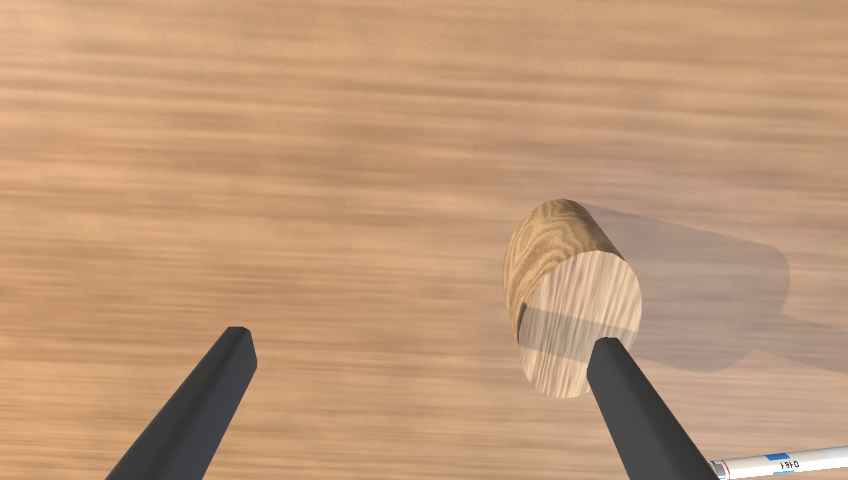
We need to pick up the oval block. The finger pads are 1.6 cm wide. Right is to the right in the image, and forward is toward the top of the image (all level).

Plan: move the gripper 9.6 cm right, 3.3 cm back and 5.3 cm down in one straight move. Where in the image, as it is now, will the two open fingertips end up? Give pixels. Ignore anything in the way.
(543, 319) and (762, 325)

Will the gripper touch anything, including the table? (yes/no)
yes
